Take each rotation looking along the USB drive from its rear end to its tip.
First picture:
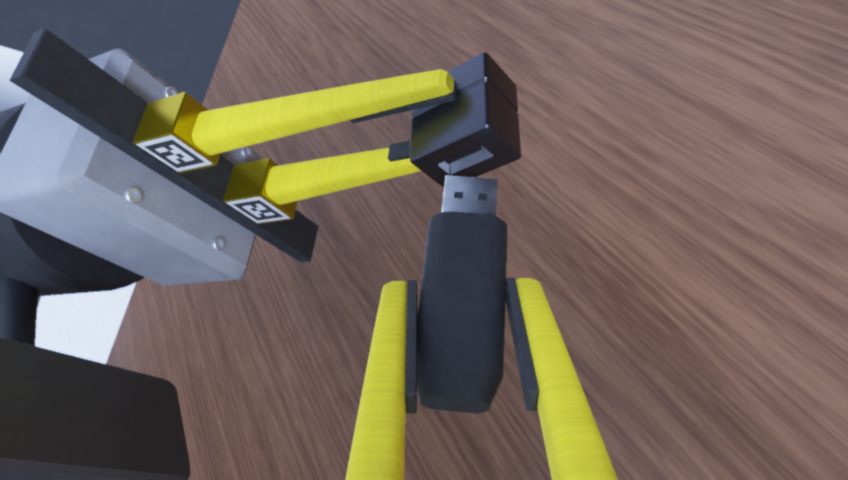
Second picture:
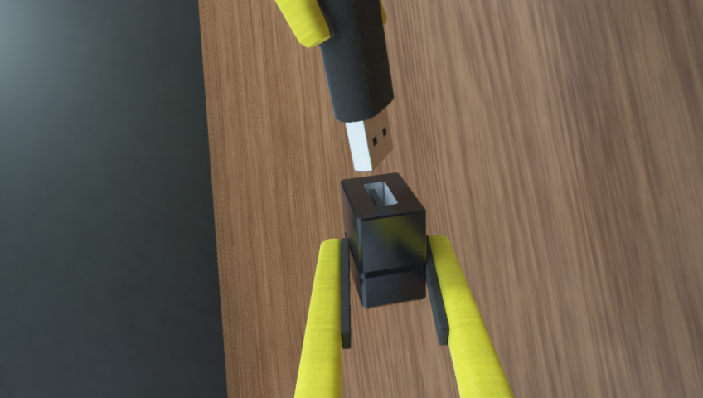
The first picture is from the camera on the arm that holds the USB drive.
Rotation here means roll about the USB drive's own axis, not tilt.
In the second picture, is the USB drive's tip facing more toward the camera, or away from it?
away
